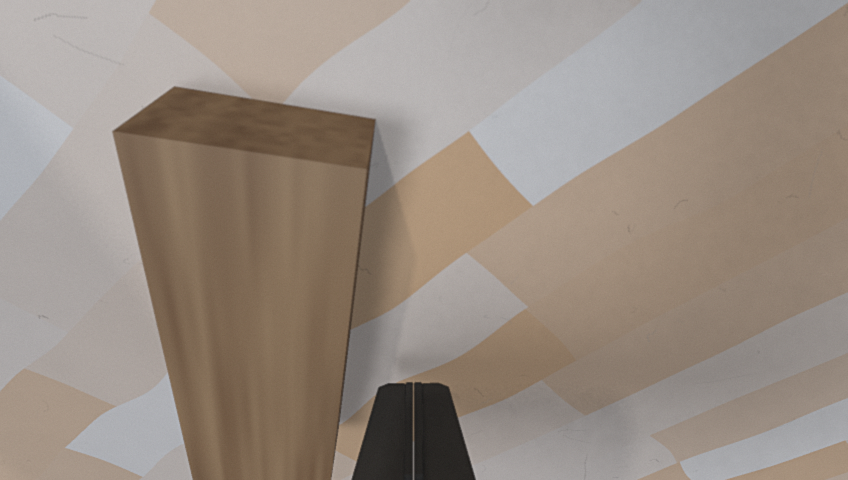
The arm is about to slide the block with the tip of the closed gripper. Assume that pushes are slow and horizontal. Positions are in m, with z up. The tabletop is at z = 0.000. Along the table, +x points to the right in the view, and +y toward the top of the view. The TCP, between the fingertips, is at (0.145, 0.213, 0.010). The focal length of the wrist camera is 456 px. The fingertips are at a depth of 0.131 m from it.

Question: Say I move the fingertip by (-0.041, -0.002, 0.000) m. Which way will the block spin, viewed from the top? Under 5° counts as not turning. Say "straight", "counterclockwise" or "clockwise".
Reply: clockwise
